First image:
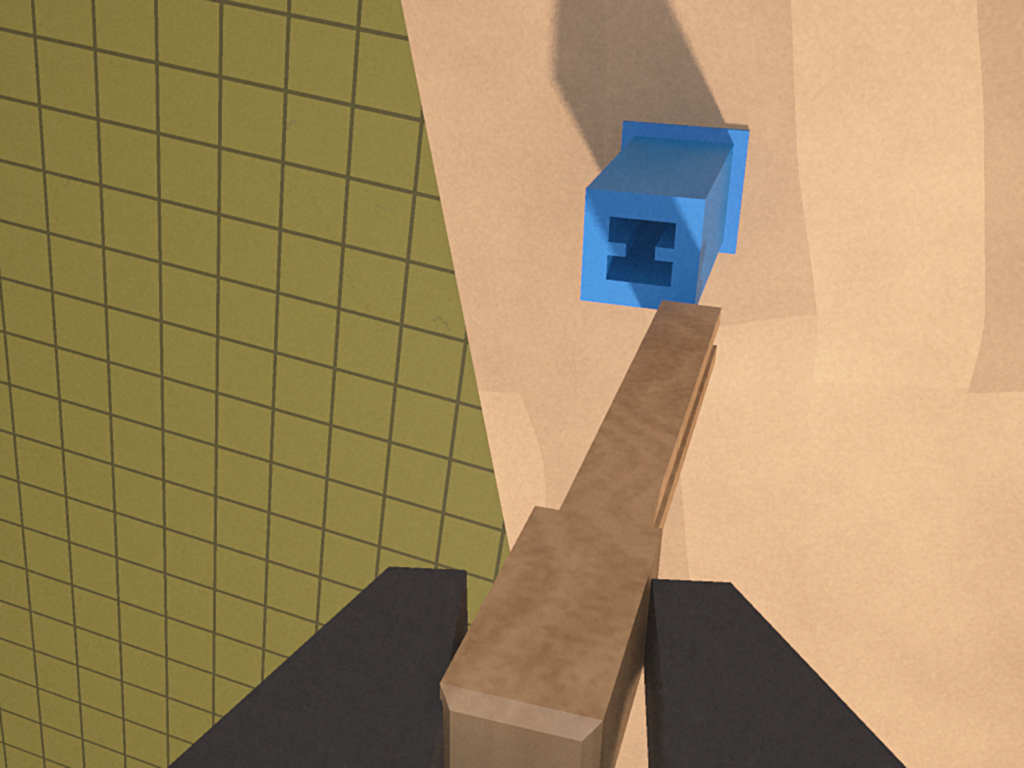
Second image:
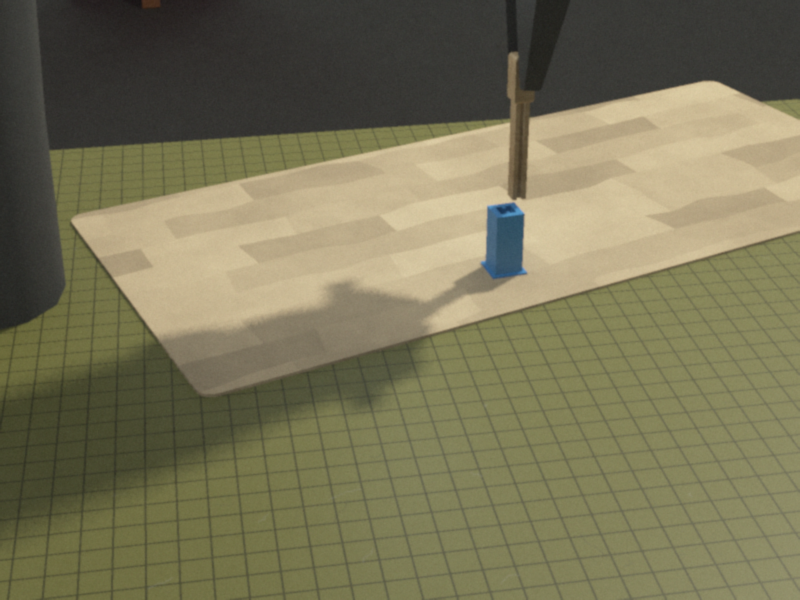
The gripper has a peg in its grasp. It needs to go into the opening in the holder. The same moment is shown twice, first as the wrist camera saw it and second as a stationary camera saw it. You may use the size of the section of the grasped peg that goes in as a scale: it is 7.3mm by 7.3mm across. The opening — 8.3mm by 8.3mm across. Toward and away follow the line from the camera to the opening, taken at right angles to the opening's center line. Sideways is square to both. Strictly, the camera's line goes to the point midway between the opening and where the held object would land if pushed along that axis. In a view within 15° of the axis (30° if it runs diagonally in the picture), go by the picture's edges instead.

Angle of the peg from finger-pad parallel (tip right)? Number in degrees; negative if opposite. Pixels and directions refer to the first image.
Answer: 13
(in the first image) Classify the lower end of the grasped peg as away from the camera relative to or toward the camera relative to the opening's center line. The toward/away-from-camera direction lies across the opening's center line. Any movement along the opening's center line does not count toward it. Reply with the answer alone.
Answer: Away
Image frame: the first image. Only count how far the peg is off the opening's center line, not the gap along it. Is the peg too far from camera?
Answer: Yes
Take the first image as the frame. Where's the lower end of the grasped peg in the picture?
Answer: (689, 330)
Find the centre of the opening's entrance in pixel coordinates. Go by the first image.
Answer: (640, 251)
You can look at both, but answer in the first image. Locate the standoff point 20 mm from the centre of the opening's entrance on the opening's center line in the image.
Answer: (606, 306)
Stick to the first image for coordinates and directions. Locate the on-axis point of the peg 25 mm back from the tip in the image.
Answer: (655, 416)
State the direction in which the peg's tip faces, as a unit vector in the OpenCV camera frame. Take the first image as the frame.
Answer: [0.29, -0.40, 0.87]
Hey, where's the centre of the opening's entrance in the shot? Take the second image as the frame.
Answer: (505, 209)
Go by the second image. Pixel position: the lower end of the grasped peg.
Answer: (516, 197)
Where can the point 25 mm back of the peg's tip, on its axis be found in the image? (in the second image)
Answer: (518, 152)
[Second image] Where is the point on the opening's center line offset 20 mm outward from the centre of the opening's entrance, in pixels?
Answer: (507, 173)
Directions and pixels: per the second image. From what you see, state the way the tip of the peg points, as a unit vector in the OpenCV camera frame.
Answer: [0.00, 0.87, 0.49]
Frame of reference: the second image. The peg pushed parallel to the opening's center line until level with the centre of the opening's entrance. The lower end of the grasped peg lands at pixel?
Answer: (516, 201)
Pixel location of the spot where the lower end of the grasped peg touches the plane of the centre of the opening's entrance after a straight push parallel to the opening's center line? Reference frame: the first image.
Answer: (692, 323)
